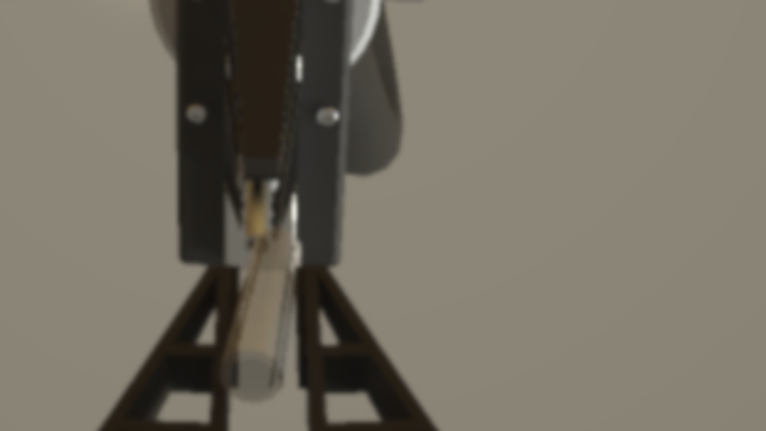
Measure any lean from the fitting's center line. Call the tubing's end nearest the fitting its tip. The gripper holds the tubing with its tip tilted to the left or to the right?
The tip is tilted to the right.
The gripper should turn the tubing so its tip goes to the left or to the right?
So the tip goes to the left.
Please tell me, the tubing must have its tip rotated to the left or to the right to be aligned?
To the left.
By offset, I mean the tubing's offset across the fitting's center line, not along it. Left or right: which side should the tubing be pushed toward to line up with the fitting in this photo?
left
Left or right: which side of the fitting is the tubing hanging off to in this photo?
right
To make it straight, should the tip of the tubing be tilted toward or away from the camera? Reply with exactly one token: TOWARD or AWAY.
TOWARD
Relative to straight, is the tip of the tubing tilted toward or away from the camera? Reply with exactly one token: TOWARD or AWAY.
AWAY
